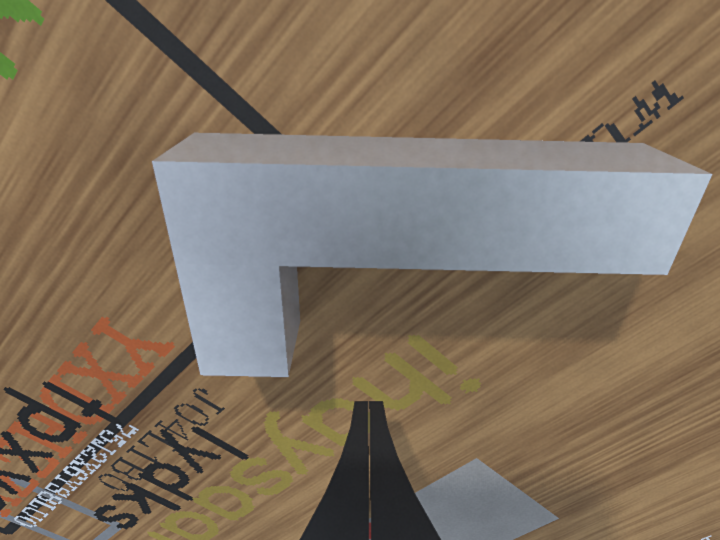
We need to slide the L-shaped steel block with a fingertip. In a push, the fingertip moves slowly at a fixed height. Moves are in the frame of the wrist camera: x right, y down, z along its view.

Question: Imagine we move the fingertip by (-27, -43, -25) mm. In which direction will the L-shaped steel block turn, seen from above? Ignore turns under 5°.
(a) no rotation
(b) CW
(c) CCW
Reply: b

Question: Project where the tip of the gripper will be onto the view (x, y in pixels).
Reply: (215, 205)

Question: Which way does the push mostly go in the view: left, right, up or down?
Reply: up

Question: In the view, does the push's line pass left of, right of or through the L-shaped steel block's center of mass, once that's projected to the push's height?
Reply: Left of it
